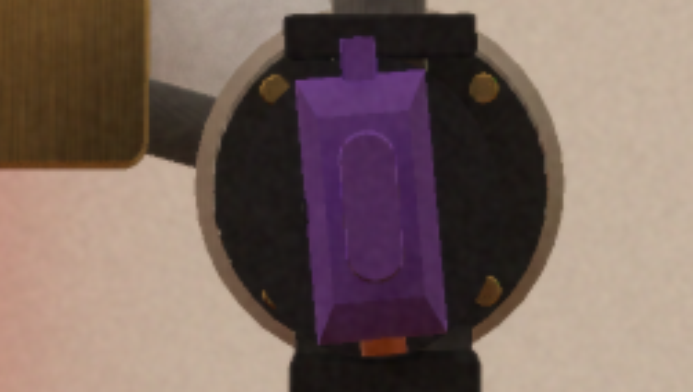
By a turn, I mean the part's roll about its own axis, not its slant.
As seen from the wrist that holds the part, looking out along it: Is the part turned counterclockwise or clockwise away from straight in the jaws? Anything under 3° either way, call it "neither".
Clockwise
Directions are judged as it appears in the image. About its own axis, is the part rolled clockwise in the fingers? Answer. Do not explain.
No
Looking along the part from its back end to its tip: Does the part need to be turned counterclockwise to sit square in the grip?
Yes
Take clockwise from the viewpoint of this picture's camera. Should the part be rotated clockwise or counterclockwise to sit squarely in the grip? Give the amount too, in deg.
Clockwise, 4°
